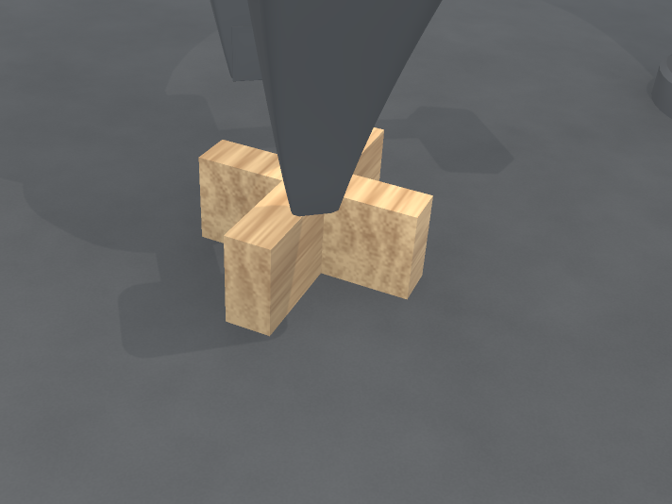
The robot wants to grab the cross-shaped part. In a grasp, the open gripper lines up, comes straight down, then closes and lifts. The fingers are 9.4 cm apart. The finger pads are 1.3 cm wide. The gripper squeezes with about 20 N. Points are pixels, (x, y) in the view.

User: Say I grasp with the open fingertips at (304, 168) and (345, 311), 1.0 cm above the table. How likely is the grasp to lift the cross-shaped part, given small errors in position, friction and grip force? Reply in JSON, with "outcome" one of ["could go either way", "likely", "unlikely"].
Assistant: {"outcome": "likely"}
